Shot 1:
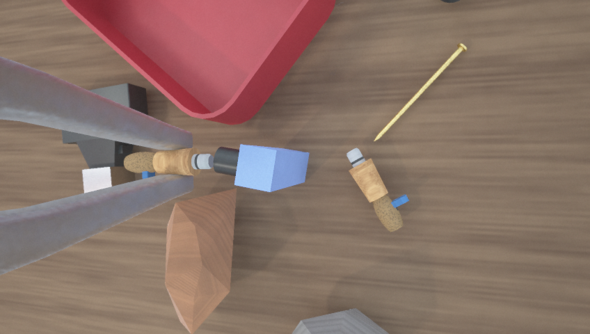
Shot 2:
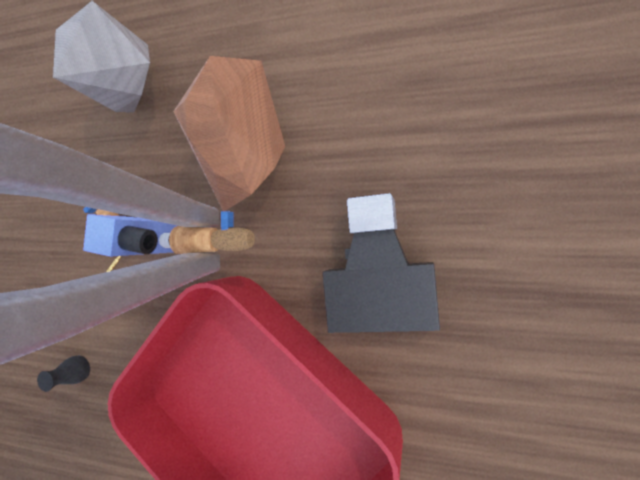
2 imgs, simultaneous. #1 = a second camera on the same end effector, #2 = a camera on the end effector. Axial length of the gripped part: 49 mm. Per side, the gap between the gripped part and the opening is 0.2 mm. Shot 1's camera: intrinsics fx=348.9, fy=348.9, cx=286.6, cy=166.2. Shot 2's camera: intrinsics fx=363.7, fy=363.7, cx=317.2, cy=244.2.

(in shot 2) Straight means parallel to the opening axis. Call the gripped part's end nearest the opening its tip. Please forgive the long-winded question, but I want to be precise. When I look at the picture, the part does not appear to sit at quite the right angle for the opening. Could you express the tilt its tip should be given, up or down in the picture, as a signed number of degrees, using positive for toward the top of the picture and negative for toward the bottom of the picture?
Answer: +10°
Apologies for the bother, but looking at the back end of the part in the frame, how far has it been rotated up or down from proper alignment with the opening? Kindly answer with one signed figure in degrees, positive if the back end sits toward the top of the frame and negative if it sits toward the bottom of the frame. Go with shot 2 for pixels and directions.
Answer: +10°
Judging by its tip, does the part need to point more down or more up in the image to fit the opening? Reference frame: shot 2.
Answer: up
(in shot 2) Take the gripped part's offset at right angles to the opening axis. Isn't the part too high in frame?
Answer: Yes
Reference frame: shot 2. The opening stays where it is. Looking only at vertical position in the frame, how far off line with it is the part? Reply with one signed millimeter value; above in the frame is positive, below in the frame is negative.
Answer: +2.3 mm
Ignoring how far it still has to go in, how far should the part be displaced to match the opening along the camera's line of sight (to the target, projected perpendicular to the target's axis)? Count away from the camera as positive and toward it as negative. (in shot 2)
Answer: -2.7 mm
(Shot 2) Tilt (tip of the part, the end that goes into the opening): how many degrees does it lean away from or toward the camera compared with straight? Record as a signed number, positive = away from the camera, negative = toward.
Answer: 2°
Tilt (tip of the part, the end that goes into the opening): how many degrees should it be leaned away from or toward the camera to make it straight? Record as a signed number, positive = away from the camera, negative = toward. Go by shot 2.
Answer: -2°
